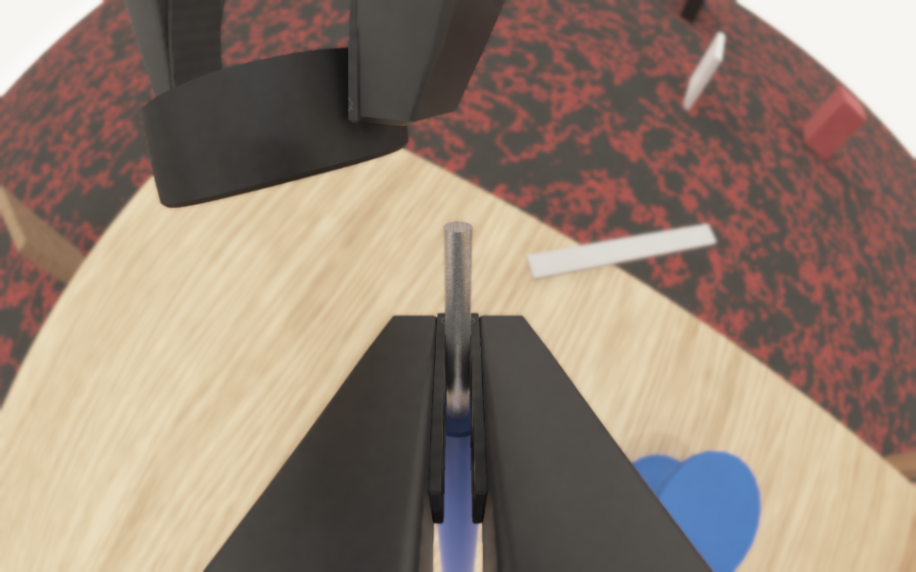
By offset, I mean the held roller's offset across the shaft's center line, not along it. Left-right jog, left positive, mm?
-24.4 mm
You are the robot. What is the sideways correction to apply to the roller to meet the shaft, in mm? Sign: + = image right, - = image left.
+24.4 mm
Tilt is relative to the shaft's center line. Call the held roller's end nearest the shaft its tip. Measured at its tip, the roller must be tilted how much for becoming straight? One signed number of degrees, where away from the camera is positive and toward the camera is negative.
+6.2°
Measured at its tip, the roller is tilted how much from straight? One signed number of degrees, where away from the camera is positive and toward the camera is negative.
-6.2°
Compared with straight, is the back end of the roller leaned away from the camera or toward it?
Away from the camera
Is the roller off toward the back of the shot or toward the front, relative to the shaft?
Toward the back
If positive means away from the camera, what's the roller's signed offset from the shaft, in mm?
+19.3 mm
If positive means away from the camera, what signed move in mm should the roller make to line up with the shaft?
-19.3 mm
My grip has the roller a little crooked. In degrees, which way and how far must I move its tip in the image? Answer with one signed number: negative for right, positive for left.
4.9°
